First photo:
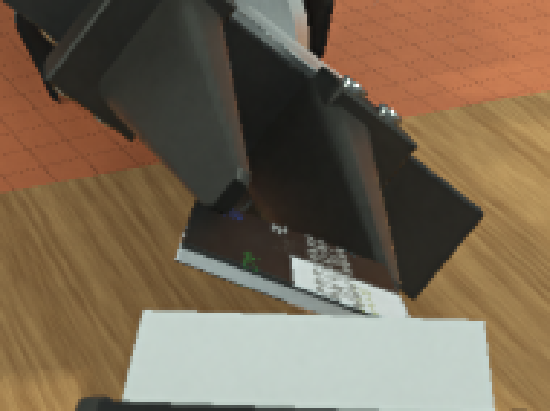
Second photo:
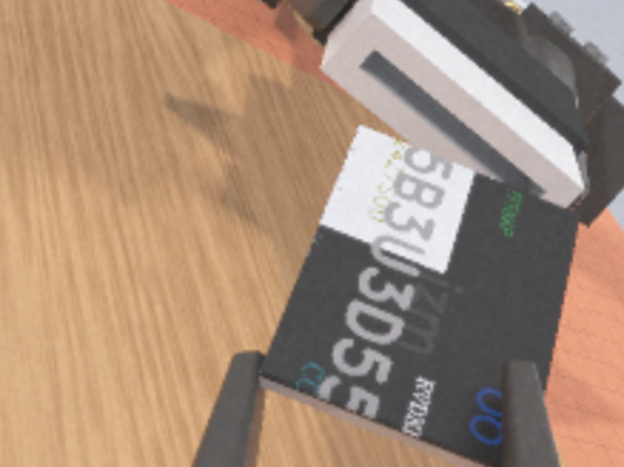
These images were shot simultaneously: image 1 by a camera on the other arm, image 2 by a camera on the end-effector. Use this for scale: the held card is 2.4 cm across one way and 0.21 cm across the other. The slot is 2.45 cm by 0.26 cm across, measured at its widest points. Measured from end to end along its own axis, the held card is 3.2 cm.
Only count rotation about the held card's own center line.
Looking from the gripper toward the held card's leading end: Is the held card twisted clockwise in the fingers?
Yes
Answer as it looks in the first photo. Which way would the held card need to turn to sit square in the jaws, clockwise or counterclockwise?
Clockwise
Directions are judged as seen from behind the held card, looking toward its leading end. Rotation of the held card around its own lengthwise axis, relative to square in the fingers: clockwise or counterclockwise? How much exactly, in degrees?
Clockwise, 17 degrees
